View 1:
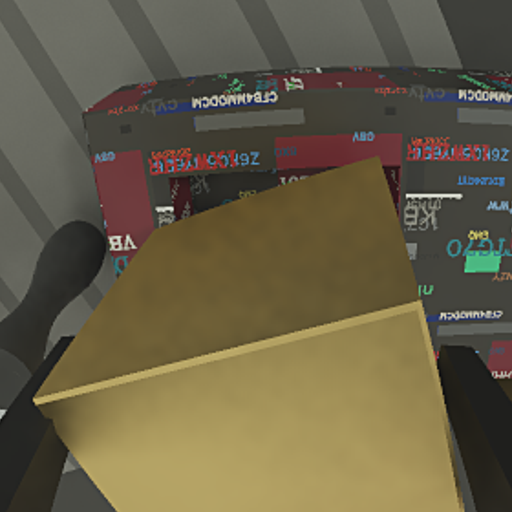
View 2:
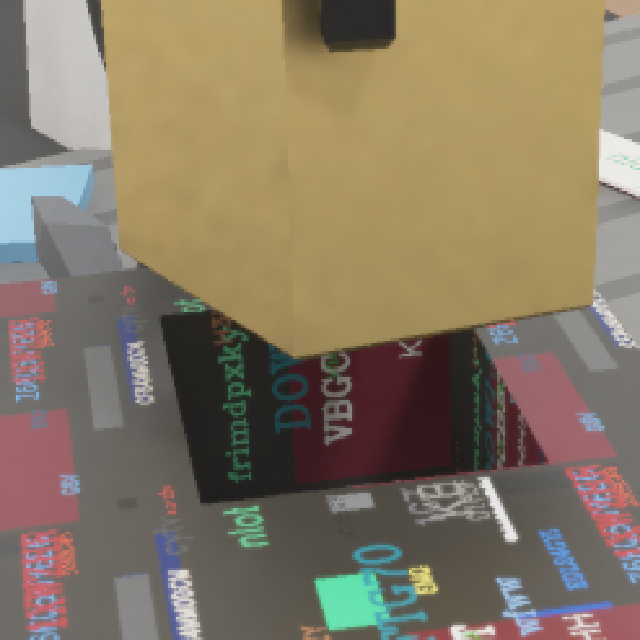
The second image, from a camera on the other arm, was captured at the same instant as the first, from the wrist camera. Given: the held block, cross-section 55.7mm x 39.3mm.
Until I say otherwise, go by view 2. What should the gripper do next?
Swing the held block's rear end 6° to the near side, pivoting on its leading end. Turn it 17° clockwise, as seen from its rear end. Move the held block 1.3 mm left. Then push it straight in.
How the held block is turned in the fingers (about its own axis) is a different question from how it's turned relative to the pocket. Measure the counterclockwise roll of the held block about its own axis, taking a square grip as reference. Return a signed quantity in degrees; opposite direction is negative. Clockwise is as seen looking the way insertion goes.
23
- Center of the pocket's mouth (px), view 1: [288, 244]
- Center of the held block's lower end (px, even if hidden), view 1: [290, 264]
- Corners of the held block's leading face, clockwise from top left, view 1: [159, 229], [376, 158], [417, 302], [219, 352]
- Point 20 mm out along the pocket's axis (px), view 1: [291, 280]
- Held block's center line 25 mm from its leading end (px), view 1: [281, 317]
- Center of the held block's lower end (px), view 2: [341, 279]
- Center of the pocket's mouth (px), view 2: [336, 382]
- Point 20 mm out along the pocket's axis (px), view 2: [329, 237]
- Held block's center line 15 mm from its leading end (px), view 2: [338, 161]
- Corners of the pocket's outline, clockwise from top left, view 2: [158, 315], [448, 282], [549, 463], [200, 505]
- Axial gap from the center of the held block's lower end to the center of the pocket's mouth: 14.2 mm
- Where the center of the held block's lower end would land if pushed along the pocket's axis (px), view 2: [346, 381]
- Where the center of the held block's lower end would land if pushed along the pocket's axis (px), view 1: [288, 239]
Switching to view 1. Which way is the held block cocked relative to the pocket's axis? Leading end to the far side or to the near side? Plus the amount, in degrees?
2° to the far side
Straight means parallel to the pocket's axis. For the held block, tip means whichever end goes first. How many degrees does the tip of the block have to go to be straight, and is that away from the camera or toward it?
2°, toward the camera
